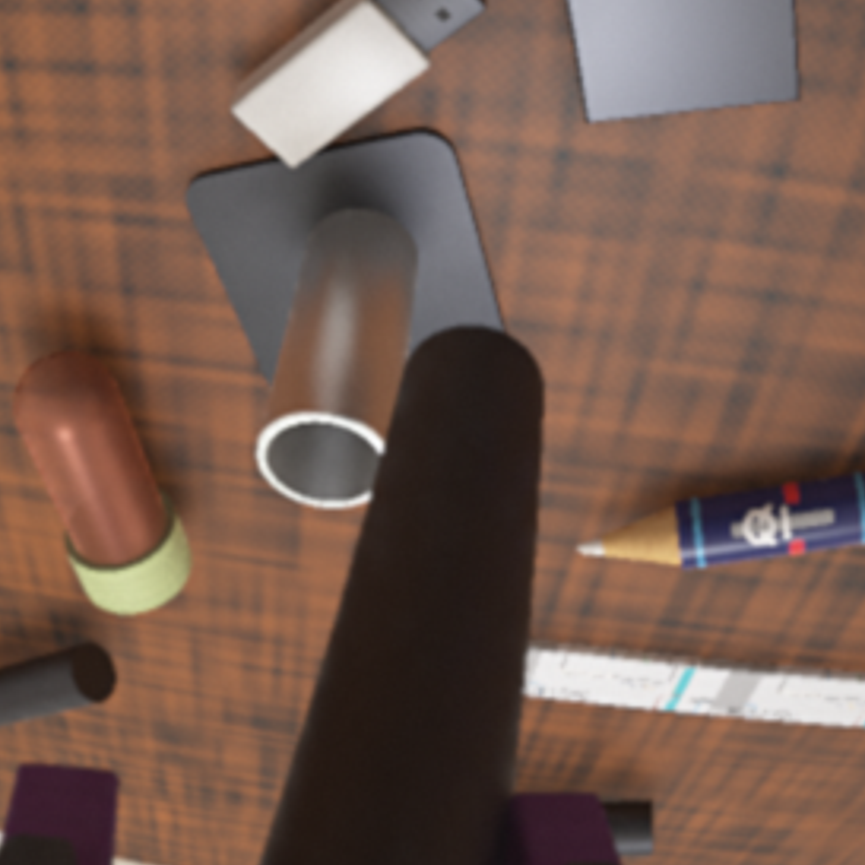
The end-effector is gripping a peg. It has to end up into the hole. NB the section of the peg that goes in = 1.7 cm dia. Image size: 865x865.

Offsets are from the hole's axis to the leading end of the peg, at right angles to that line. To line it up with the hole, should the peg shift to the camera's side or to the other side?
the other side
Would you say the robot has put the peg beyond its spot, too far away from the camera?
No
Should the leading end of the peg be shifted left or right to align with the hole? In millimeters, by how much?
left, 18 mm
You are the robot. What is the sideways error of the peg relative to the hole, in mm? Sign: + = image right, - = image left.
+18 mm
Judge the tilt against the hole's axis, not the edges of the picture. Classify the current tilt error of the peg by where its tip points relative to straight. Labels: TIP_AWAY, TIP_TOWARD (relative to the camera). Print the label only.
TIP_AWAY
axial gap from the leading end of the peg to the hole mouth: 13 mm
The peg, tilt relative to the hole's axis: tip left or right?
right
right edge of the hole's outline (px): (383, 471)
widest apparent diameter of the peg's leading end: 144 px
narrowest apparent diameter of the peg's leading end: 126 px
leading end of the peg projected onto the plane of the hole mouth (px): (476, 318)
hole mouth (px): (323, 463)
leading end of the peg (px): (472, 390)
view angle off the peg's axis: 30.0 degrees
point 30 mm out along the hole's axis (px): (288, 635)
